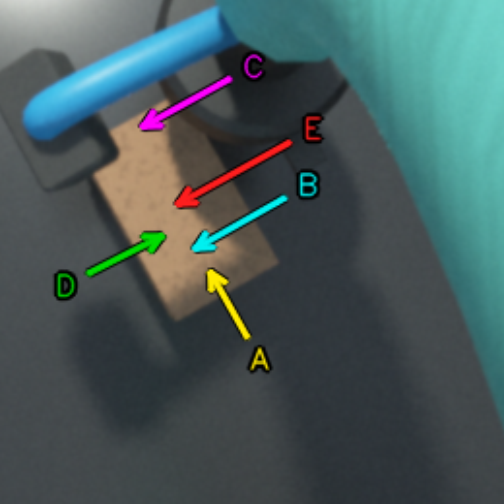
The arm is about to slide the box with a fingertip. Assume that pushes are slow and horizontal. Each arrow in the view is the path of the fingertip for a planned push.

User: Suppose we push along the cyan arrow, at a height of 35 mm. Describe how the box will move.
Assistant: It slides, and turns clockwise by about 25° (seen from above).
